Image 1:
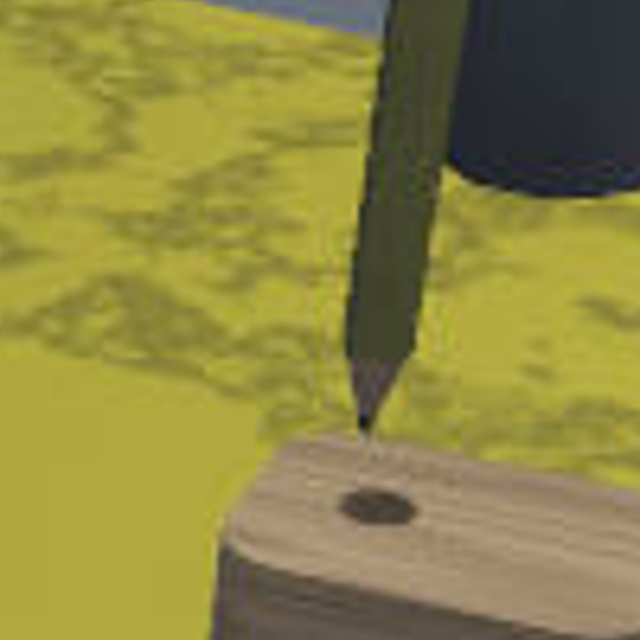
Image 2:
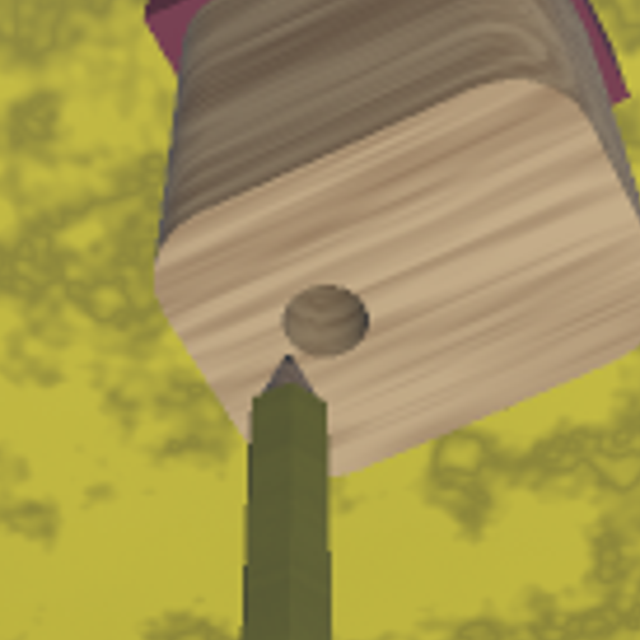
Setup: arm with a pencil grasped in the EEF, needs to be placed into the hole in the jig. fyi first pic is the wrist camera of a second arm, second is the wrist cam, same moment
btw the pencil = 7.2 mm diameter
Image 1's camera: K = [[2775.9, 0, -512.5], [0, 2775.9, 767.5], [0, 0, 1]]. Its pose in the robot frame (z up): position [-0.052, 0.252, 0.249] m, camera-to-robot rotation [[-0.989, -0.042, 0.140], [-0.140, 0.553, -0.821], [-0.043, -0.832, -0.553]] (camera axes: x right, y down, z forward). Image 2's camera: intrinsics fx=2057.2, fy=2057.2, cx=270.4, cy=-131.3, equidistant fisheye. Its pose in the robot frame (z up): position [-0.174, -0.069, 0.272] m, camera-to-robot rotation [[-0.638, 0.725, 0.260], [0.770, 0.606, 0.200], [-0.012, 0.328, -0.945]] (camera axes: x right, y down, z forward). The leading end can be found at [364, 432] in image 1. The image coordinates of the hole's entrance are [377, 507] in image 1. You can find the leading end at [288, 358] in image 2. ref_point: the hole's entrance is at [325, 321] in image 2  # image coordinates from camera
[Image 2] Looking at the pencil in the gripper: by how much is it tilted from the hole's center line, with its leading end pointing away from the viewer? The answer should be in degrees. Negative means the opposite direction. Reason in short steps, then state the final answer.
Leading end at [288, 358]
30 mm back along its center line: [286, 571]
If it were straight, that would be at [286, 571]
The difference has a component of 0.0 px toward the viewer
At about 10.24 px/mm, that's 0.0 / 10.24 = 0.0 mm
Its back end leans asin(0.0 / 30) = 0° that way
=> 0
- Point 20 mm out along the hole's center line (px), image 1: [404, 324]
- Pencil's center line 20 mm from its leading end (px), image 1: [392, 245]
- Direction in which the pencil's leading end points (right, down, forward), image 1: [0.04, 0.83, 0.55]
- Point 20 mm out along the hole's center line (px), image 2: [328, 448]
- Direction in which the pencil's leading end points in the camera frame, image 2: [0.01, -0.33, 0.94]
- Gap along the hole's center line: 6.9 mm
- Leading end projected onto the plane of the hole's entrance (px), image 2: [289, 317]
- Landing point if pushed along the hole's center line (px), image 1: [355, 493]
